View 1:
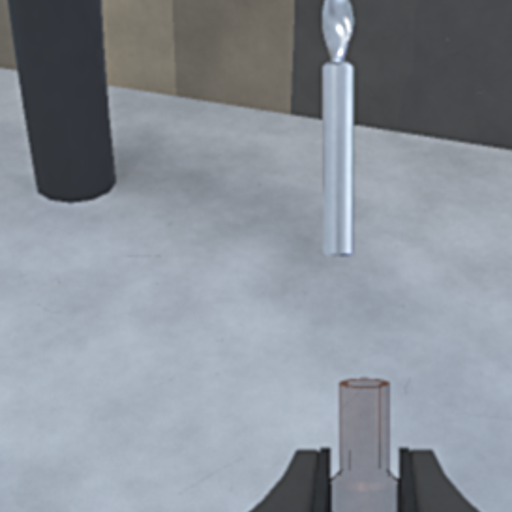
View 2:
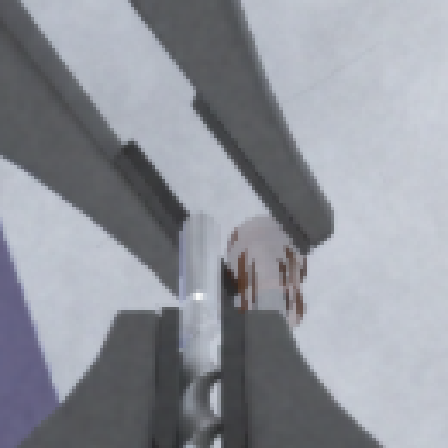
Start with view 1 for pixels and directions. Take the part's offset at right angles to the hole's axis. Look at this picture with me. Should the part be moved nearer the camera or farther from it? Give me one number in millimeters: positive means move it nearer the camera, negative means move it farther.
-22 mm
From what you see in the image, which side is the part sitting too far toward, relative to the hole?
The left
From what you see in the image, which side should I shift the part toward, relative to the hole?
The right
